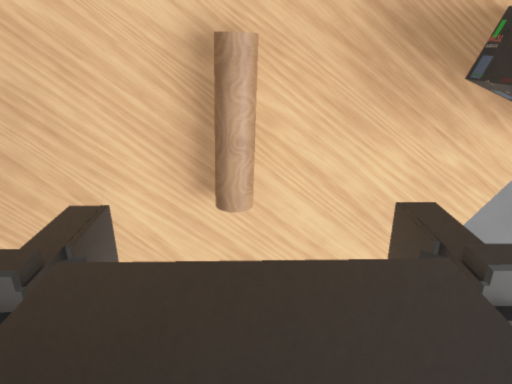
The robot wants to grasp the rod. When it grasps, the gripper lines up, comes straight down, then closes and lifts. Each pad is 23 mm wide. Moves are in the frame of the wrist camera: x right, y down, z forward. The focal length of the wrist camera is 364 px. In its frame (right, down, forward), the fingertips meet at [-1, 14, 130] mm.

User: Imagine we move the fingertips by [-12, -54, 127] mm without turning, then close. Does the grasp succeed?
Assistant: No

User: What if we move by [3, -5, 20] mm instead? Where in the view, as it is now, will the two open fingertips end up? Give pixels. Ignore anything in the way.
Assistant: [140, 215] and [379, 212]

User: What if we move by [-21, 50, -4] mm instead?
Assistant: [49, 379] and [334, 375]

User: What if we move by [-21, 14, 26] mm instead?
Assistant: [90, 260] and [320, 257]

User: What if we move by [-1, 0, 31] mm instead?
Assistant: [139, 225] and [362, 223]
